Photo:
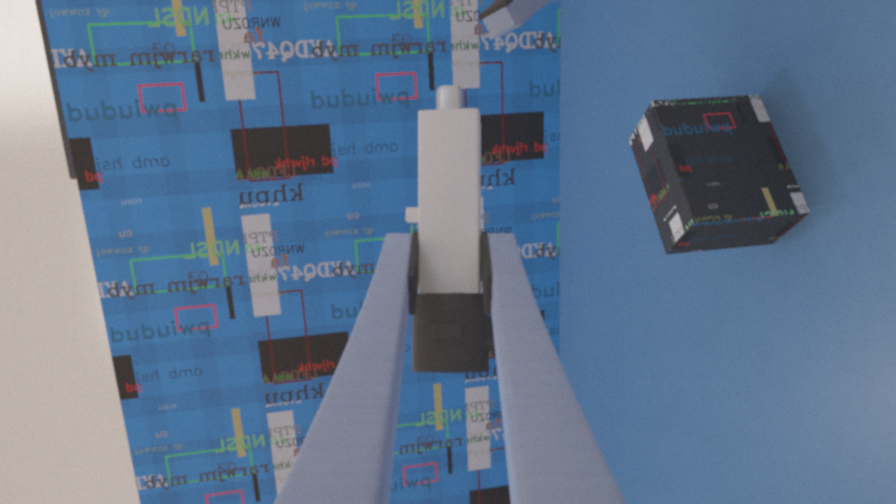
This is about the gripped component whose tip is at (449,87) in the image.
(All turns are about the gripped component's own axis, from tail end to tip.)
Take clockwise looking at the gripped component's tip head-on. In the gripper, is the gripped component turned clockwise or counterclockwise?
clockwise
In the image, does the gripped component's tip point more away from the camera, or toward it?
away
